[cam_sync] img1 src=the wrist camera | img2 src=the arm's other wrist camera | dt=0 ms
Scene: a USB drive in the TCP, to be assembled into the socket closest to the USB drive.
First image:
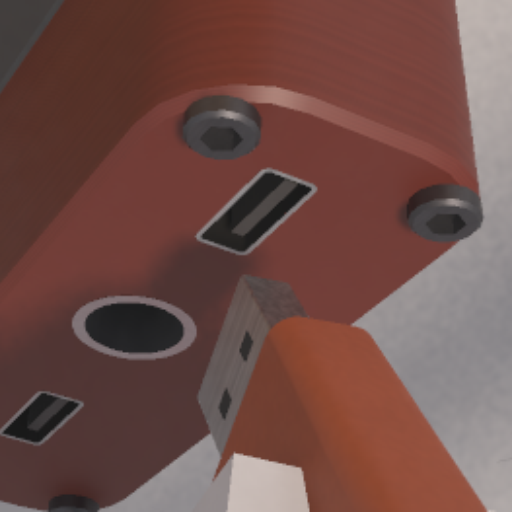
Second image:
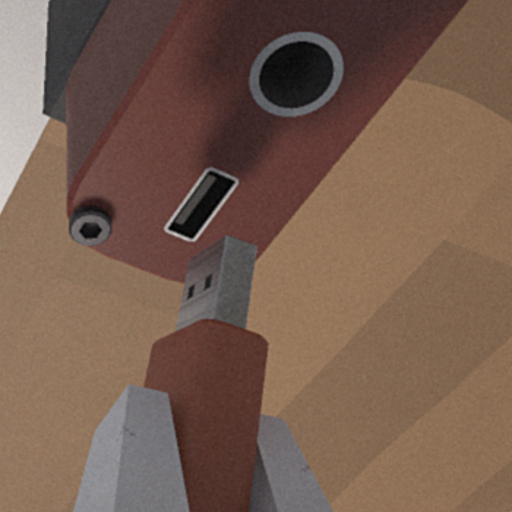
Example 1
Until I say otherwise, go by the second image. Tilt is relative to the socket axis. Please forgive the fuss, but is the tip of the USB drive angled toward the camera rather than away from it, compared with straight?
Yes

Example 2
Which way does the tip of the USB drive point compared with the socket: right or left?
Right

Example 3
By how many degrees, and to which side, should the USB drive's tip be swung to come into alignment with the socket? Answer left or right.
23.3 degrees, left

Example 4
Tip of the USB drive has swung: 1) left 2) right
2

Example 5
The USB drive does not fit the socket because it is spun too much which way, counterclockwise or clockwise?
counterclockwise

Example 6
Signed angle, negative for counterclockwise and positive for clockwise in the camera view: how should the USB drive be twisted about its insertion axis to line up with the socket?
7.2°

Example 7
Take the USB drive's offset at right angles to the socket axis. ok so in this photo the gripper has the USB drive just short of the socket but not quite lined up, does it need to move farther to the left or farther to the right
farther to the left

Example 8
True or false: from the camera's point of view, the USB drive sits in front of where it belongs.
True

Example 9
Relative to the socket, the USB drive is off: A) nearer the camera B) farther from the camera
A

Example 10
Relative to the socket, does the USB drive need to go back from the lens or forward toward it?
Back from the lens, 0.9 mm.
